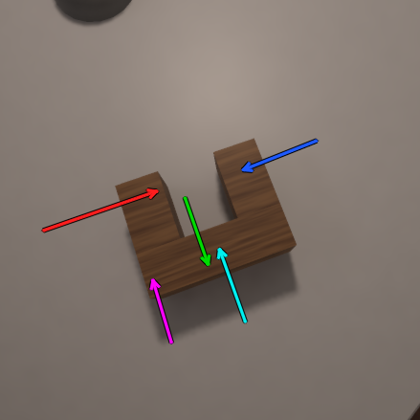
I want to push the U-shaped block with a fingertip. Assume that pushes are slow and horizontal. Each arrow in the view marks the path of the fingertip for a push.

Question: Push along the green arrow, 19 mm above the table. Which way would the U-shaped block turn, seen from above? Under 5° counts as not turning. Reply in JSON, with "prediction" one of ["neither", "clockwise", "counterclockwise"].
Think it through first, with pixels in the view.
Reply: The push goes from [185, 198] to [208, 264].
In the view, it goes mostly down.
The center of mass is at [209, 226].
The push's line passes left of the center of mass.
Pushing down, left of the center of mass, turns it counterclockwise.
Answer: {"prediction": "counterclockwise"}
